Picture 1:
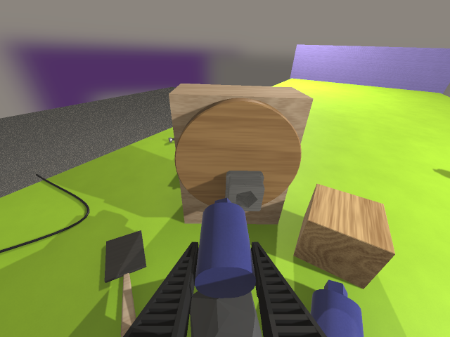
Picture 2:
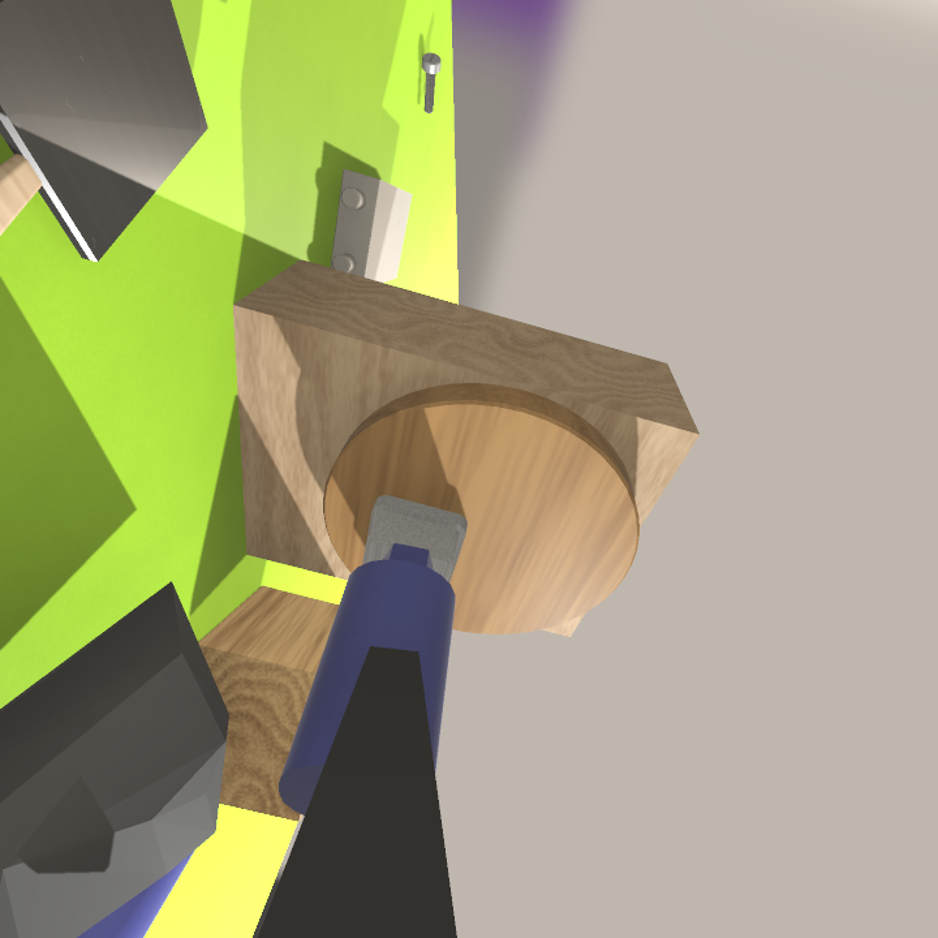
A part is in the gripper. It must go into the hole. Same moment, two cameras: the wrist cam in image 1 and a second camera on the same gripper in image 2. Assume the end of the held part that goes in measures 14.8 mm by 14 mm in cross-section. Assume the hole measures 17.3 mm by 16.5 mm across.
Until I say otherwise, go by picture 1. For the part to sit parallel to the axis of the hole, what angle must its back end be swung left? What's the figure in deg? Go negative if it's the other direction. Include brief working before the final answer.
Tip at (223, 205)
50 mm back along its center line: (225, 274)
If it were straight, that would be at (224, 277)
The difference has a component of 0.7 px right
At about 2.04 px/mm, that's 0.7 / 2.04 = 0.3 mm
Its back end leans asin(0.3 / 50) = 0° that way
Answer: 0

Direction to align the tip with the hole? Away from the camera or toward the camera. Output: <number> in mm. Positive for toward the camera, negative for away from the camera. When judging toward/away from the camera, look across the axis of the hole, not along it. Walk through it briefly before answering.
Picture 1: tip at (223, 205), hole at (245, 199)
Picture 2: tip at (408, 561), hole at (402, 581)
Let g be the gap along the axis, d the offset away from picture 1's camera, and s the offset to the right in picture 1
s ≈ -16.6 mm
In picture 1 it looks 1.7 mm out along the axis: 0.68 g + 0.73 d + 0.06 s = 1.7
In picture 2 it looks 0.0 mm across the axis (right is positive): -0.99 d + 0.16 s = 0.0
Solving: g = 6.8 mm, d = -2.7 mm
Answer: -2.7

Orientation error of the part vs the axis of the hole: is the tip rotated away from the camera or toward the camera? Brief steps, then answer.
If it were straight, the part would be seen about 44° from end-on
It's seen about 41° from end-on
Its back end leans 44 - 41 = 3° toward the camera, so its tip points away from the camera
Answer: away

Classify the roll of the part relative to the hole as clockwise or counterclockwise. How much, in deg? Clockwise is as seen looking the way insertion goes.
2° counterclockwise

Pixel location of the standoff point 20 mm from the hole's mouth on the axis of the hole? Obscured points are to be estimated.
(249, 220)

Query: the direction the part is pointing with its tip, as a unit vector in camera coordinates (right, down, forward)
[-0.02, -0.50, 0.87]

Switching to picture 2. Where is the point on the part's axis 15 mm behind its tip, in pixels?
(397, 610)

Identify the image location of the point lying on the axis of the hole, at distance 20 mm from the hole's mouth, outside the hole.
(385, 641)

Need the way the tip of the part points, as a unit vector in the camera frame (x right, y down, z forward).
[0.07, -0.61, 0.79]

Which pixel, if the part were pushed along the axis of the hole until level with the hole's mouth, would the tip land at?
(414, 542)

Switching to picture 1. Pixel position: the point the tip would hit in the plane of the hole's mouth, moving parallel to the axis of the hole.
(223, 198)
